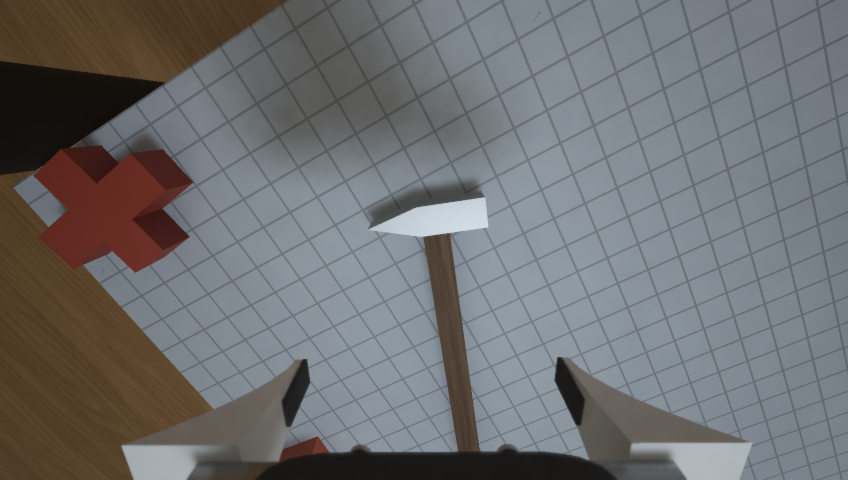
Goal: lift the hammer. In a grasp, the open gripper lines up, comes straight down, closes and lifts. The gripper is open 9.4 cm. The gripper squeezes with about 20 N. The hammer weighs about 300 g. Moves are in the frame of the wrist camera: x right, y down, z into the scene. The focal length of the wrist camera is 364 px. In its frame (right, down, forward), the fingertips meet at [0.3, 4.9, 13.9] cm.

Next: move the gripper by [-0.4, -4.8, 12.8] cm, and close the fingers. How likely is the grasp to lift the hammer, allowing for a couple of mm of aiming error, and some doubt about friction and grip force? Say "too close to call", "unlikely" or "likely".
unlikely
